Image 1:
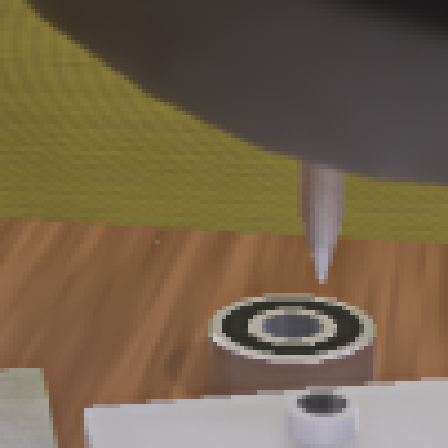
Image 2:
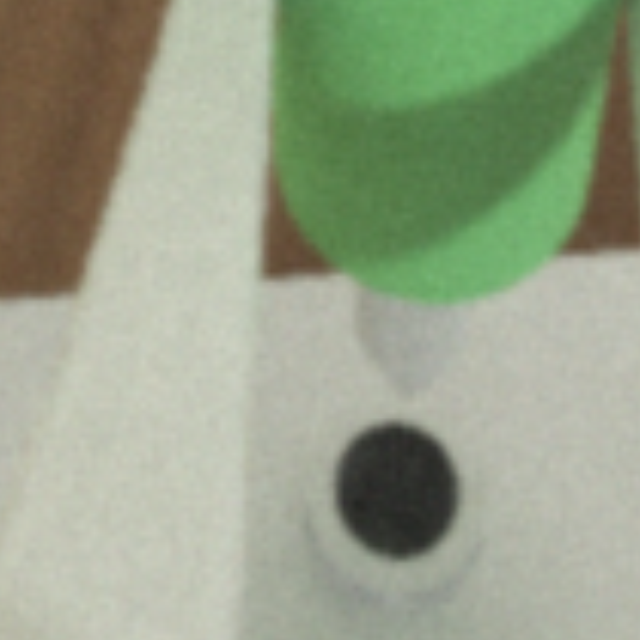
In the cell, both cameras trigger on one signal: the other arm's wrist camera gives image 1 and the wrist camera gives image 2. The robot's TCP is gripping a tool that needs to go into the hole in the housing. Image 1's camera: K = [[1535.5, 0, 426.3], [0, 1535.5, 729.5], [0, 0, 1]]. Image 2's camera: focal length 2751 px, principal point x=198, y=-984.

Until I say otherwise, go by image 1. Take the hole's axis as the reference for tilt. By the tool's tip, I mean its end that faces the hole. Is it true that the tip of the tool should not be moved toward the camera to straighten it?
Yes
